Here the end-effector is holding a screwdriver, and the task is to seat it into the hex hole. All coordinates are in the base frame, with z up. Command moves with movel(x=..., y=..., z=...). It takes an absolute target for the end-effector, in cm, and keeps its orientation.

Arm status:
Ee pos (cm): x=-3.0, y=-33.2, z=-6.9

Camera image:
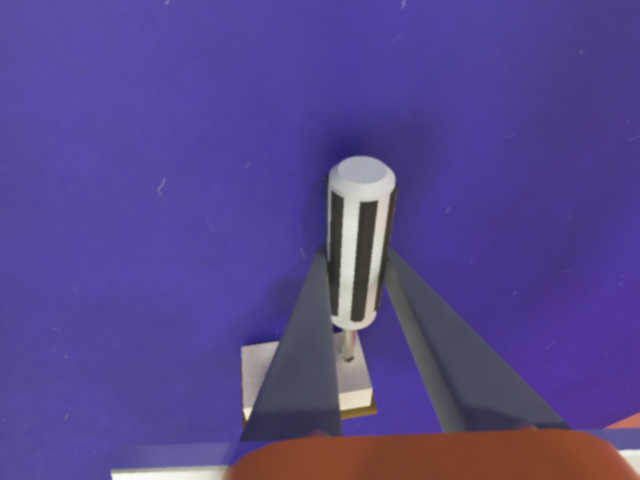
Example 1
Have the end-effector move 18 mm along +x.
movel(x=-1.2, y=-33.2, z=-6.9)
